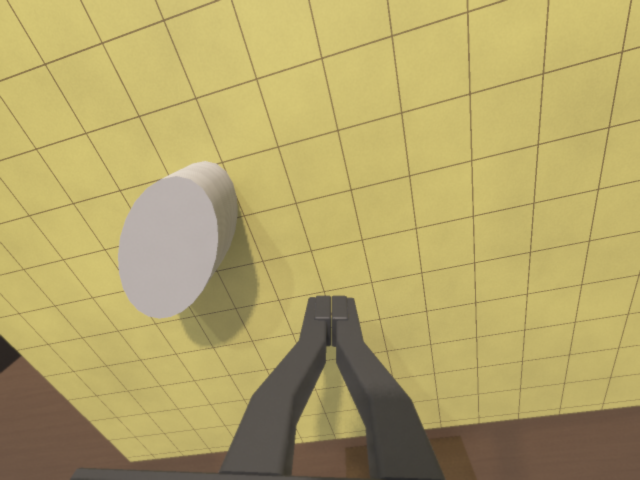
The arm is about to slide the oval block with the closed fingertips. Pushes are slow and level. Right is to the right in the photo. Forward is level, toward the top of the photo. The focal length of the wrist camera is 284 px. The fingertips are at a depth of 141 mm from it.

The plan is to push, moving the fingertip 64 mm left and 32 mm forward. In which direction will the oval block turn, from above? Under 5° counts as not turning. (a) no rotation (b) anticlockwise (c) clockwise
a

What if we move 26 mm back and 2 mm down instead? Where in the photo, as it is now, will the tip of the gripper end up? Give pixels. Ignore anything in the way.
[330, 344]

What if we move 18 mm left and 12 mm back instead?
[296, 326]
